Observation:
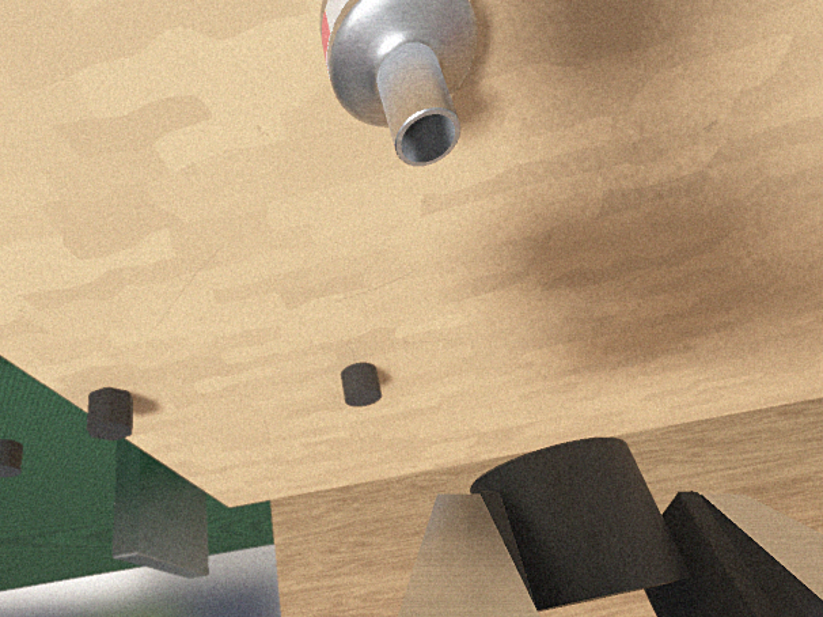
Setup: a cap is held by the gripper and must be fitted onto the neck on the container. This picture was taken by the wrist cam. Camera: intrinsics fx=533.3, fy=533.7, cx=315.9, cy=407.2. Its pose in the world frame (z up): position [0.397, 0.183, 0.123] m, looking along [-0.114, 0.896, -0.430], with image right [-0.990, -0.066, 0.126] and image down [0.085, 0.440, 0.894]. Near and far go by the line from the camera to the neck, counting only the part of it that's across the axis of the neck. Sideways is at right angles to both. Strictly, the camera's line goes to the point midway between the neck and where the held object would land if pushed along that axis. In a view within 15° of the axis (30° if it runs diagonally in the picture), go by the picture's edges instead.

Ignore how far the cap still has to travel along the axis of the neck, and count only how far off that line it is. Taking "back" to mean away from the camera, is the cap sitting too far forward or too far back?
too far forward
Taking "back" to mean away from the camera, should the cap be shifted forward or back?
back
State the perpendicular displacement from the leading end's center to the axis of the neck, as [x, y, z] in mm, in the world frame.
[-3.2, 8.4, 0.0]
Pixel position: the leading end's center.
(544, 468)
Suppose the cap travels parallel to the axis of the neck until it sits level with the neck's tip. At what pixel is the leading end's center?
(422, 96)
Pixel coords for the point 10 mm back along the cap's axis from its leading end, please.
(578, 554)
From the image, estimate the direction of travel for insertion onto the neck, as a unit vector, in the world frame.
[0.00, 0.00, -1.00]
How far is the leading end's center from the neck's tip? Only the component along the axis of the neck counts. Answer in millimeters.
67 mm
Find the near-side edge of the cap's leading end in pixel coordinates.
(539, 448)
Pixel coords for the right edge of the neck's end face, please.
(460, 123)
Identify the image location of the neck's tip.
(427, 139)
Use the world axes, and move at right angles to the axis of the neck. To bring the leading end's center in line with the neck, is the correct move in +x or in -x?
-x
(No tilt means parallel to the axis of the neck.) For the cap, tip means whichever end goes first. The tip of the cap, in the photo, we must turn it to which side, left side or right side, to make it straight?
right
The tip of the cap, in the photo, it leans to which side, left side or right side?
left
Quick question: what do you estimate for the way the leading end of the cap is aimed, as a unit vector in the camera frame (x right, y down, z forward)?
[-0.19, -0.88, 0.43]
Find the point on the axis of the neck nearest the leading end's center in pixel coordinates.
(538, 487)
